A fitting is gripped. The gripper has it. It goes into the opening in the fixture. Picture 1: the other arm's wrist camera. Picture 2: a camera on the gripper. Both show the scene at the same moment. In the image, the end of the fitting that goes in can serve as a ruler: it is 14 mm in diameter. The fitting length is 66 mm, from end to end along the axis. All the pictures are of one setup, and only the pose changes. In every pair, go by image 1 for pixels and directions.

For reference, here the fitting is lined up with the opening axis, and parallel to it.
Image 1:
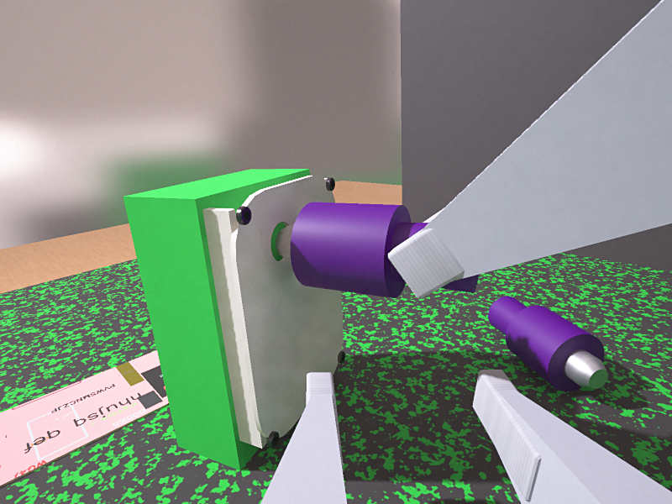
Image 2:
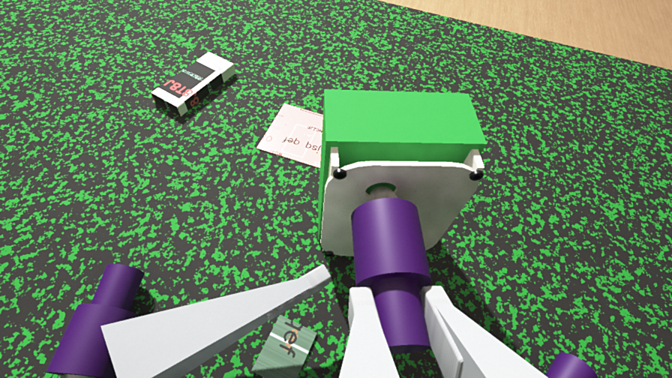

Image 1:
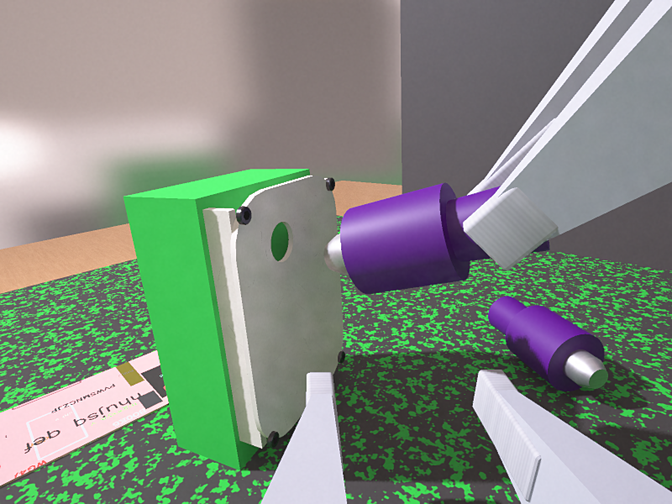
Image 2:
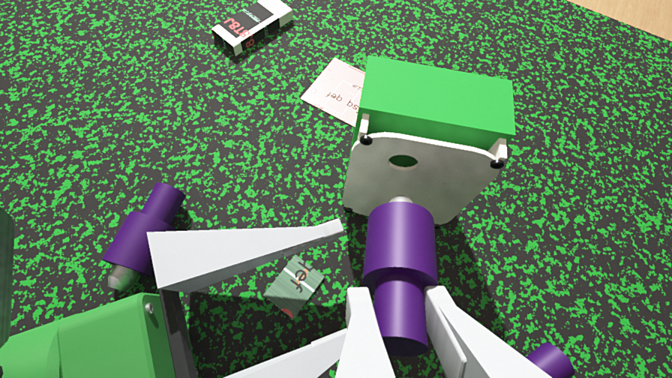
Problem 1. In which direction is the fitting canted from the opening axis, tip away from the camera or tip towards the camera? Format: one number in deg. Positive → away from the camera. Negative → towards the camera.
5
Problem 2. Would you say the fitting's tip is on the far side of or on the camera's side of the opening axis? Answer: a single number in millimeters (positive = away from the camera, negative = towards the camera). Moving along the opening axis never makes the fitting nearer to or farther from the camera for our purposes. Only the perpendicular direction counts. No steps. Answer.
3.1
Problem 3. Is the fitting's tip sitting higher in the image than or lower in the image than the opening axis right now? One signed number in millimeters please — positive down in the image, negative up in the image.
3.7

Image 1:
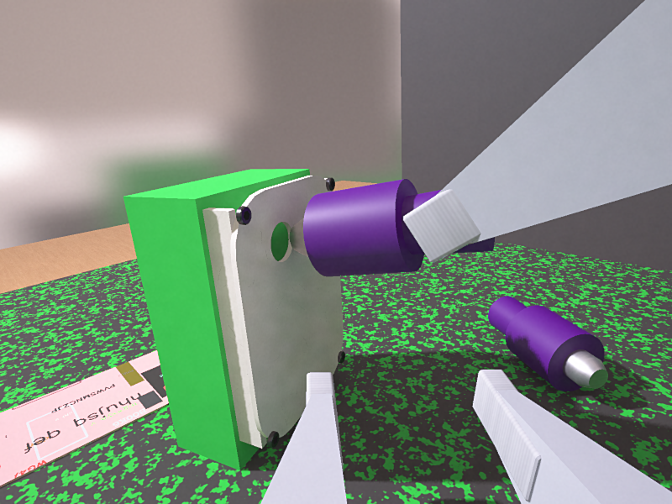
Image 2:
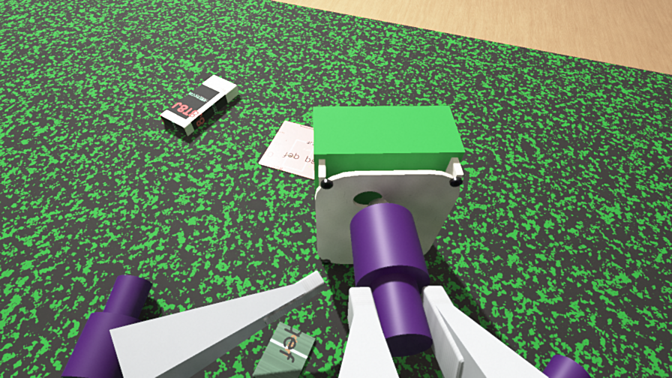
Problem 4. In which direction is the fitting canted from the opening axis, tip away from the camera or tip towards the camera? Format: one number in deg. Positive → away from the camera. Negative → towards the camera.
3
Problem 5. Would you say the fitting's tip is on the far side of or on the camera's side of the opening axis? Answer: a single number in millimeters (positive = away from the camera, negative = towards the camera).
4.2
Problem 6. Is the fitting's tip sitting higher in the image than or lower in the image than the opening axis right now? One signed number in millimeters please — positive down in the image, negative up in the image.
-1.6

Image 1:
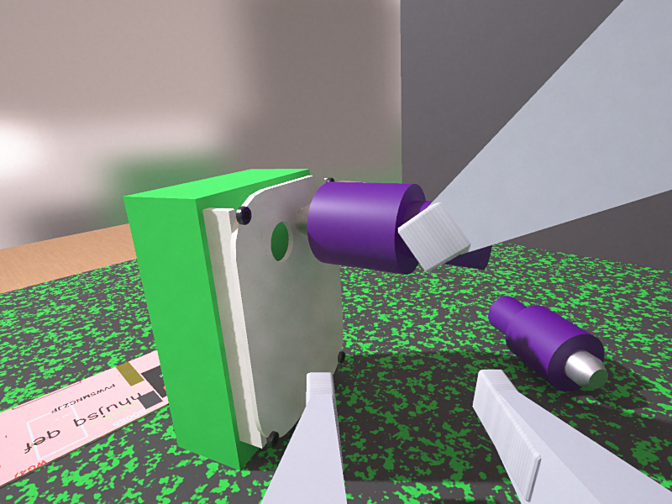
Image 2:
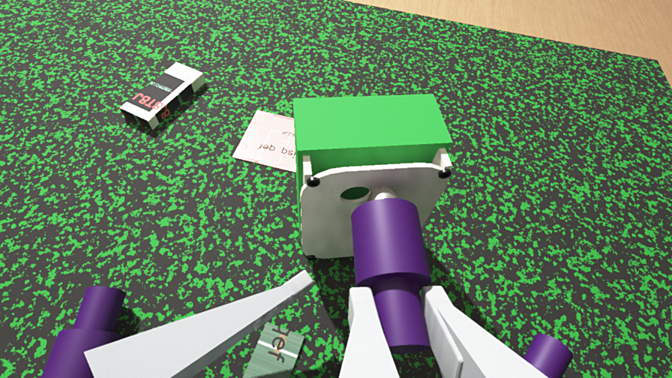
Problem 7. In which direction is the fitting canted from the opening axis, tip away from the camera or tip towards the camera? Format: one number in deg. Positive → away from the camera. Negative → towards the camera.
5
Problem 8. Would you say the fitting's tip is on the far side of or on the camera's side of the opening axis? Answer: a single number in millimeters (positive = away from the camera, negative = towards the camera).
8.9
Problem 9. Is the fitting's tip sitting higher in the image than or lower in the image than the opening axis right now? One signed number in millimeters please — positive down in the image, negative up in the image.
-8.2

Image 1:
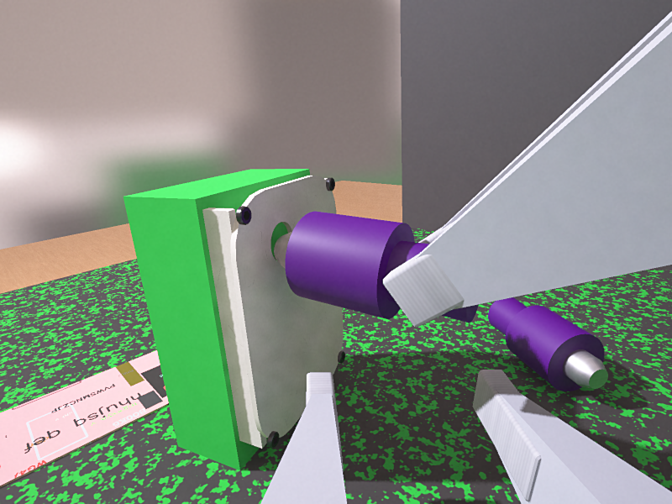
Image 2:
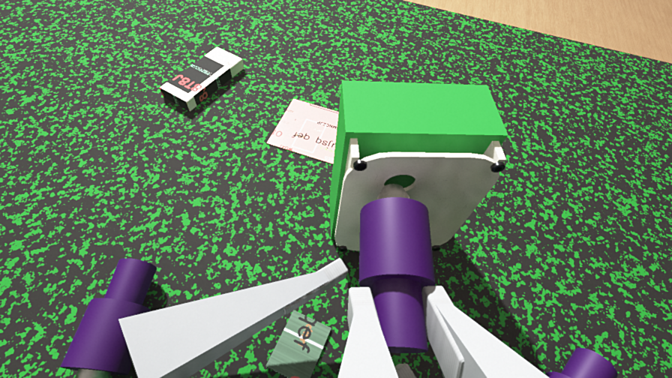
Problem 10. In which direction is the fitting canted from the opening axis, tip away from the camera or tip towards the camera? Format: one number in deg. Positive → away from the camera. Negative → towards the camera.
4
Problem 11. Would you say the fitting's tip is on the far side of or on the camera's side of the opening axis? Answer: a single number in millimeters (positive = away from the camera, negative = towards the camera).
-2.6
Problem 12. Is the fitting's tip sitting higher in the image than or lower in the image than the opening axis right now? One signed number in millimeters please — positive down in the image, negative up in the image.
2.4

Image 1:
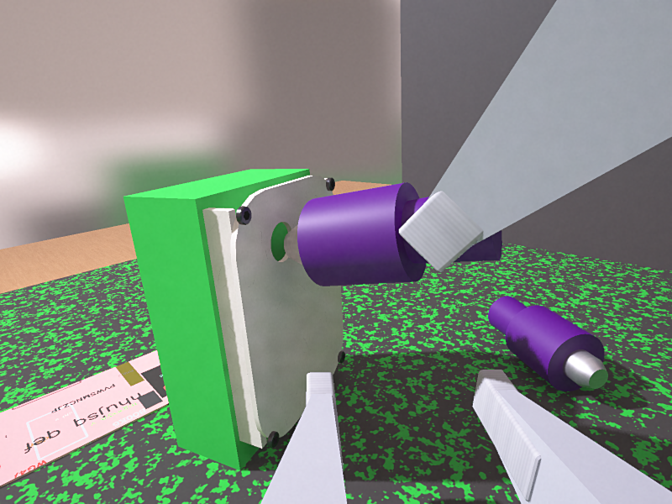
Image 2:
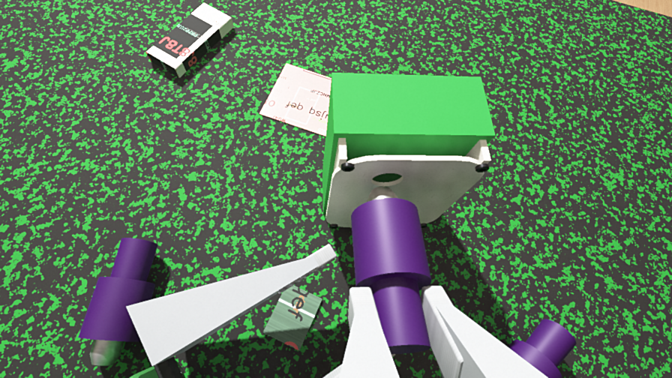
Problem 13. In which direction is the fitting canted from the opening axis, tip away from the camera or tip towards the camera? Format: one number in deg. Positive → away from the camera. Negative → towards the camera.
4
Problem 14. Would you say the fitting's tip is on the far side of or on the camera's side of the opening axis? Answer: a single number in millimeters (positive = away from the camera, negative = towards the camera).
-3.2
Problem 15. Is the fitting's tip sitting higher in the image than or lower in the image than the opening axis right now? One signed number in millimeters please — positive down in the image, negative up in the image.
1.0
